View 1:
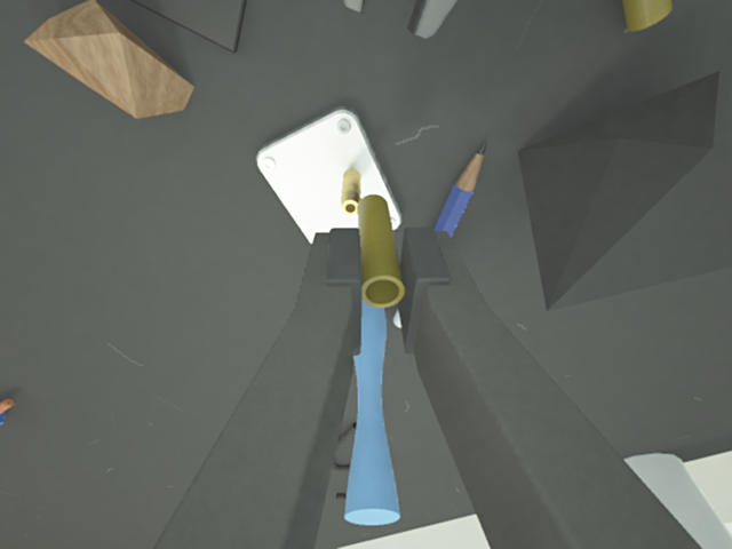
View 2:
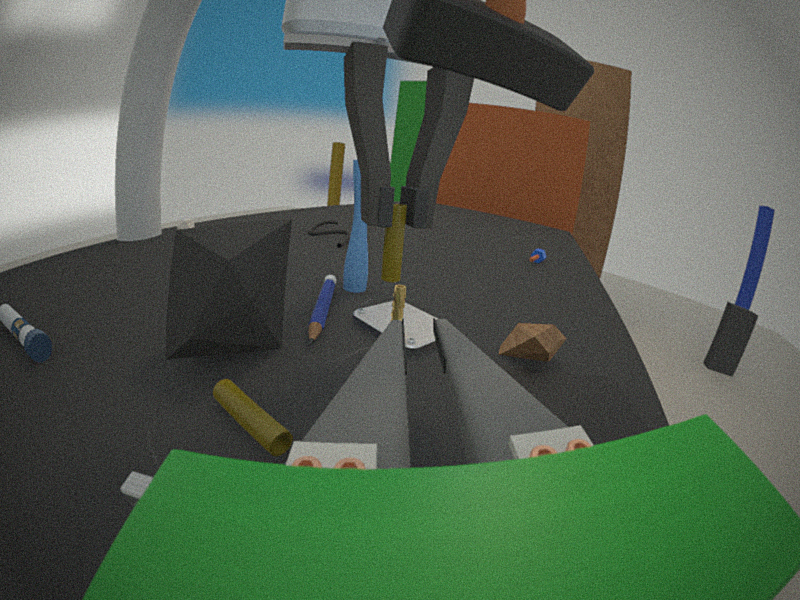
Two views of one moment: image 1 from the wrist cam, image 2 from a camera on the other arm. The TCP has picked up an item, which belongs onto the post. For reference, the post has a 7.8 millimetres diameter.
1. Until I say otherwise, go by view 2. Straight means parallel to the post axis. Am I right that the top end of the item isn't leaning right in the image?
Yes
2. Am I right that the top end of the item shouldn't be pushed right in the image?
No
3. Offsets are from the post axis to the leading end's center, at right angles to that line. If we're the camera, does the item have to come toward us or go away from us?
away from us
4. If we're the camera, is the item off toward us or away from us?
toward us
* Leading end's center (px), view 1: [372, 207]
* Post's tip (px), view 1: [350, 208]
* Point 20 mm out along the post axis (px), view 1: [348, 240]
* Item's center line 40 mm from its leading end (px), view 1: [382, 289]
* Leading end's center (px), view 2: [390, 279]
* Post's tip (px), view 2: [400, 286]
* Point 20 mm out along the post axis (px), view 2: [404, 252]
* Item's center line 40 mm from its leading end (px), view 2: [396, 206]
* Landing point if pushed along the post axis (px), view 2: [389, 288]
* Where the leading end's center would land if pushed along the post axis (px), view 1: [372, 200]
